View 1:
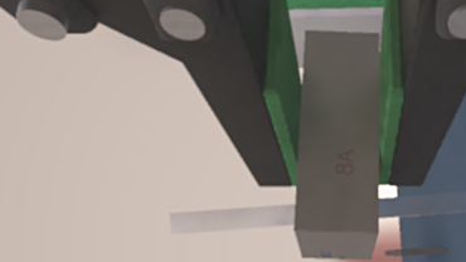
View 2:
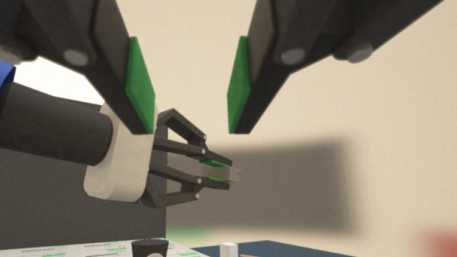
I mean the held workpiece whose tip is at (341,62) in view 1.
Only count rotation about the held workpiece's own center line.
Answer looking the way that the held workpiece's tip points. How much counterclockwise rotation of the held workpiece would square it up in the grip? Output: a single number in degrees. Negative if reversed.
2.2
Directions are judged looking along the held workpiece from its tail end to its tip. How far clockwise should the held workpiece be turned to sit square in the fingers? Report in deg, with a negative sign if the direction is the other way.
-2.2
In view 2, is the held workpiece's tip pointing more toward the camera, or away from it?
Toward
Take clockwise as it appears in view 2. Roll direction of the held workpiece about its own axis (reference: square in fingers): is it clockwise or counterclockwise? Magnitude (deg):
2.2° counterclockwise
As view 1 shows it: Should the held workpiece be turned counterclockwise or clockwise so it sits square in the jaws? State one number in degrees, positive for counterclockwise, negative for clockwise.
2.2
